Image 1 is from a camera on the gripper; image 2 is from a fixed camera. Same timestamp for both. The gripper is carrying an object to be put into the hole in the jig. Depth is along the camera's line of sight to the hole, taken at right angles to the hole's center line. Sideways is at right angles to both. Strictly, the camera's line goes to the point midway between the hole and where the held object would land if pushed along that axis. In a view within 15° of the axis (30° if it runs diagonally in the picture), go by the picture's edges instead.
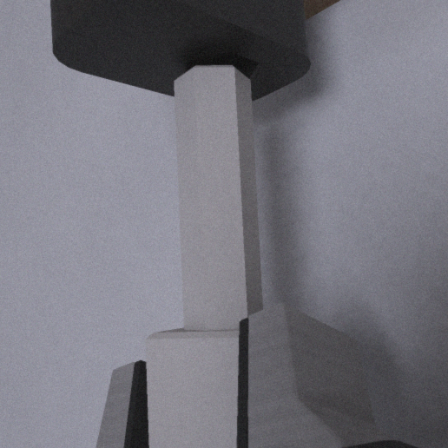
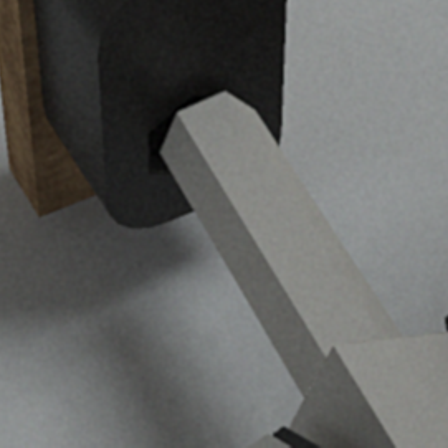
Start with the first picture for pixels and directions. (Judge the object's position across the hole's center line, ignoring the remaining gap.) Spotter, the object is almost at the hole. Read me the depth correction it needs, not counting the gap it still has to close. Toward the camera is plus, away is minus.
-2.8 mm
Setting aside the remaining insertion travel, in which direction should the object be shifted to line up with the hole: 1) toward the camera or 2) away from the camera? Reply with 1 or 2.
2
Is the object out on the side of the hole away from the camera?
No
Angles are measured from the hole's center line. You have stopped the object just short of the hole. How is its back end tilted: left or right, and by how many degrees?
Left, 3°
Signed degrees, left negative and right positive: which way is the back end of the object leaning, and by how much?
-3°
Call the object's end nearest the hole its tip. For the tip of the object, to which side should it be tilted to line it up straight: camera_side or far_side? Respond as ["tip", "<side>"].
["tip", "far_side"]
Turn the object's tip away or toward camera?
away
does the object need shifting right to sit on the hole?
yes
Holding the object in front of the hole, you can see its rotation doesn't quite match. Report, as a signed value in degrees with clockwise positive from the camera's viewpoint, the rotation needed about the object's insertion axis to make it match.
-21 degrees
